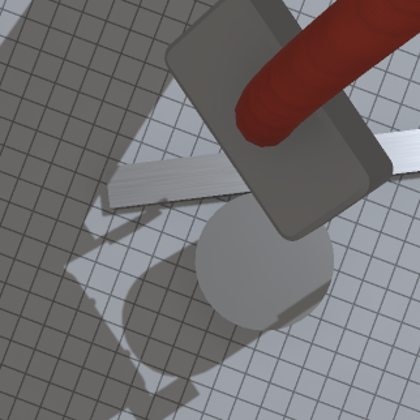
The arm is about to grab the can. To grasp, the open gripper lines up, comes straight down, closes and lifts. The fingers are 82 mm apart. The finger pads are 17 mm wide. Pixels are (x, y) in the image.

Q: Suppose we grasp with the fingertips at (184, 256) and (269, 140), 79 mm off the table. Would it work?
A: No.
